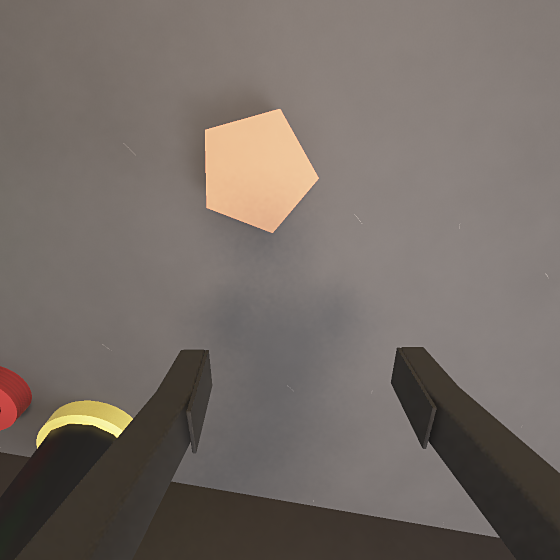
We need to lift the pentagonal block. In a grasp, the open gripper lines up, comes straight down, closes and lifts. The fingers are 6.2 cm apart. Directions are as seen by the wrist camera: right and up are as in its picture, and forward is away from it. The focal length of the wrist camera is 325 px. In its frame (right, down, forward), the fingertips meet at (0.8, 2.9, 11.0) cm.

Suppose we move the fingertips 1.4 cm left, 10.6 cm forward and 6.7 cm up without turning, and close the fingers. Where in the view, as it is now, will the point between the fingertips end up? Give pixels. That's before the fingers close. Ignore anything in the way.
(270, 222)

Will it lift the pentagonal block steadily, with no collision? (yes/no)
no
